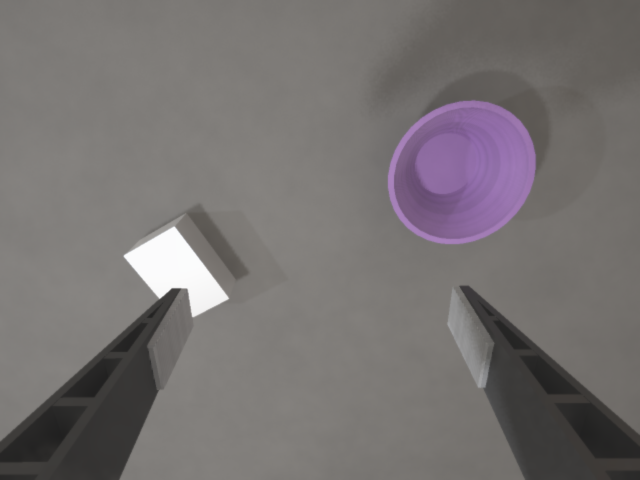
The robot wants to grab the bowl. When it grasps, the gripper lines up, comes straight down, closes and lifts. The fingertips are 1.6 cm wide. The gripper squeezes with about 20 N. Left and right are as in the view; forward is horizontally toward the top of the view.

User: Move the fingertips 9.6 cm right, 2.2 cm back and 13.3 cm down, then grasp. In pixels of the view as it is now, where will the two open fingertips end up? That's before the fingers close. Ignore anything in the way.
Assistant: [397, 225] and [532, 224]

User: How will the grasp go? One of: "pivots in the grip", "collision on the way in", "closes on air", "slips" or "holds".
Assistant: slips

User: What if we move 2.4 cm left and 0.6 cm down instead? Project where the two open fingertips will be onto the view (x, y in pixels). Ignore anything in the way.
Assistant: [128, 298] and [377, 297]

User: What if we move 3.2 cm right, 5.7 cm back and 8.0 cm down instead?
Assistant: [298, 314] and [452, 313]
